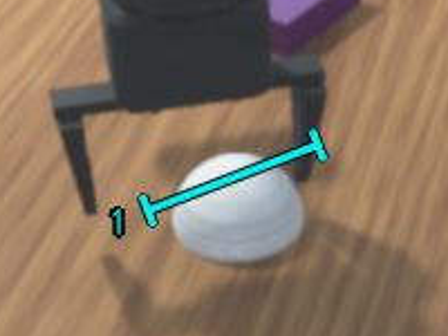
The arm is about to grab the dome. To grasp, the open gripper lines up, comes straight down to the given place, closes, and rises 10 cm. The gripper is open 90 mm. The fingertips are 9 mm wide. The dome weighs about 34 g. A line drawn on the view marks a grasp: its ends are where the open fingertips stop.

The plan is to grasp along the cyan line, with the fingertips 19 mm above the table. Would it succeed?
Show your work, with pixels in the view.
Open fingertips: (147, 210) and (317, 145)
Way in: clear.
The fingers overlap it by 11 mm from their tips.
They meet a corner or a slope.
That's too steep for friction to hold.
Answer: No
